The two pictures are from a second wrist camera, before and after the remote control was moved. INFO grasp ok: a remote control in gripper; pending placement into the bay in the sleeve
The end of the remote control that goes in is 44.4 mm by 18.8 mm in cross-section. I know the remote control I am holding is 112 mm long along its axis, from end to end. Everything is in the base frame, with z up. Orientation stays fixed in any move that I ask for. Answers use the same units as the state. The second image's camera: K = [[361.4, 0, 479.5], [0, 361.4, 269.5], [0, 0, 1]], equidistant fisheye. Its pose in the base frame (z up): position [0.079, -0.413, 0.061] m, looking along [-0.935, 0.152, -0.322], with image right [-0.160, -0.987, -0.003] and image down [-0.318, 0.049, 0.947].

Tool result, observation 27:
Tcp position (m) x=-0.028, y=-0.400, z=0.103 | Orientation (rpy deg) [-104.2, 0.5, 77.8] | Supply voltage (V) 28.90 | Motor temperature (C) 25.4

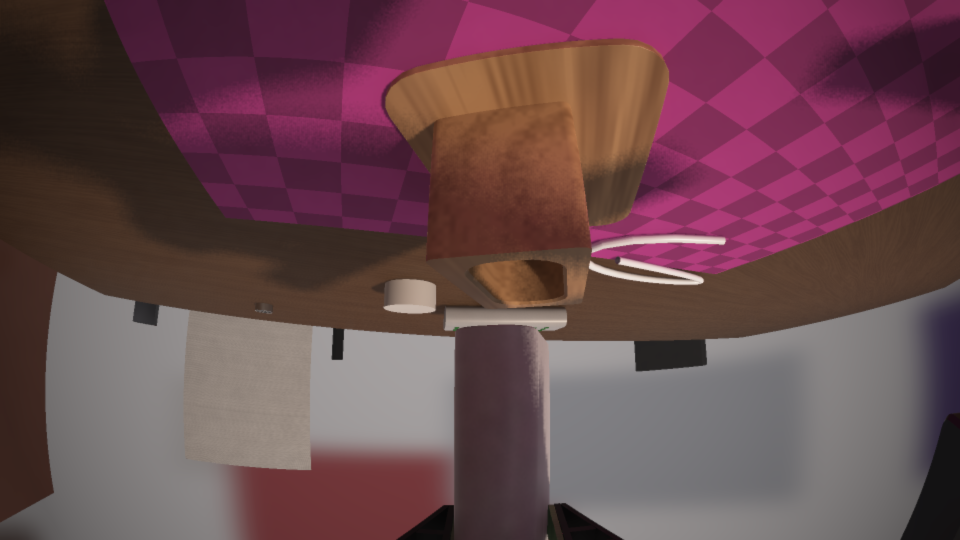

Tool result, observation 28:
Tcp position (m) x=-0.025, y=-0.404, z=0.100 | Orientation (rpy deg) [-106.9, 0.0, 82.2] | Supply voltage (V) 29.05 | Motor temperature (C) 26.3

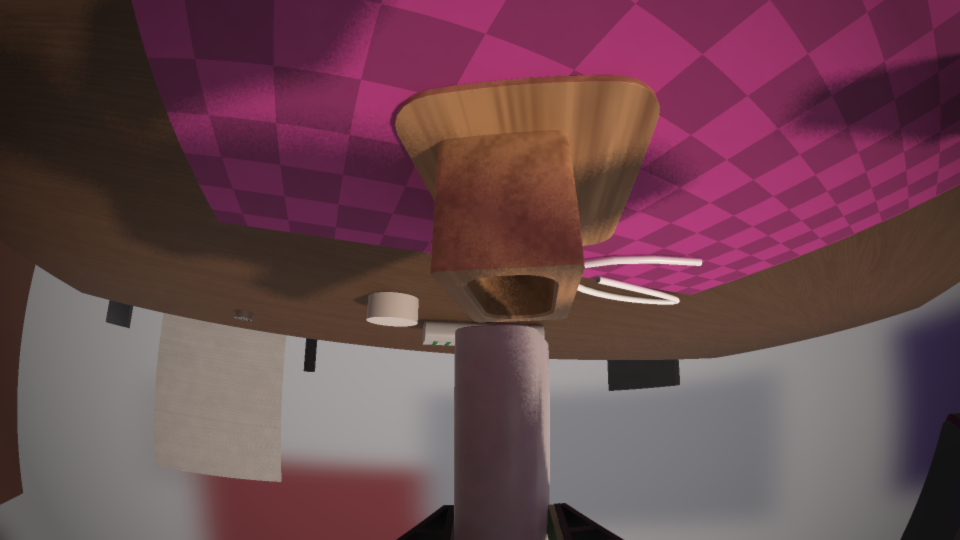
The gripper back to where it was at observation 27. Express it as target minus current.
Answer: x=-0.003, y=0.004, z=0.003

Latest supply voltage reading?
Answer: 29.05 V

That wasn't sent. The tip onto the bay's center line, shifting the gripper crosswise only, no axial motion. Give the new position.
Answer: x=-0.027, y=-0.406, z=0.100

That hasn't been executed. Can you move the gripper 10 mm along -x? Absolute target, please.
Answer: x=-0.035, y=-0.404, z=0.100
